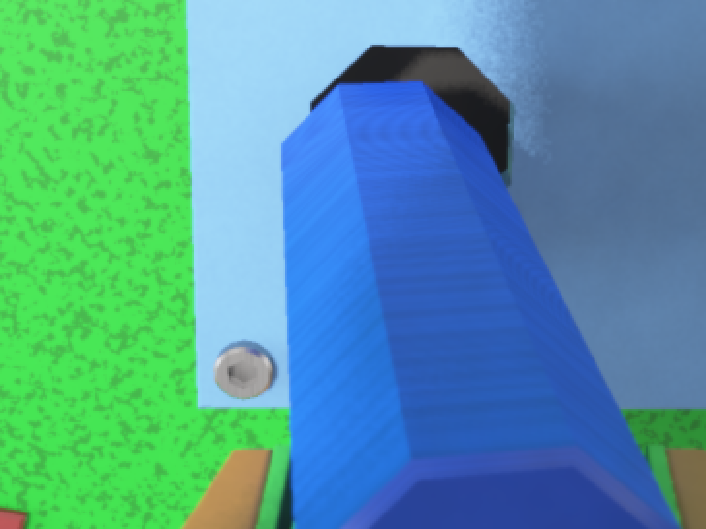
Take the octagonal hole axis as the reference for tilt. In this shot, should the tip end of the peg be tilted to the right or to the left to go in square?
It should be tilted to the right.
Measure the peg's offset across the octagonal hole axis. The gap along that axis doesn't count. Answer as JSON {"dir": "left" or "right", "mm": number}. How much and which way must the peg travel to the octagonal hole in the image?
{"dir": "right", "mm": 3.3}
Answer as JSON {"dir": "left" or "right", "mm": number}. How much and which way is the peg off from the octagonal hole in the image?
{"dir": "left", "mm": 3.3}
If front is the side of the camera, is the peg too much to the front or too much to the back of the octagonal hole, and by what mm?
Too much to the back, 2.8 mm.
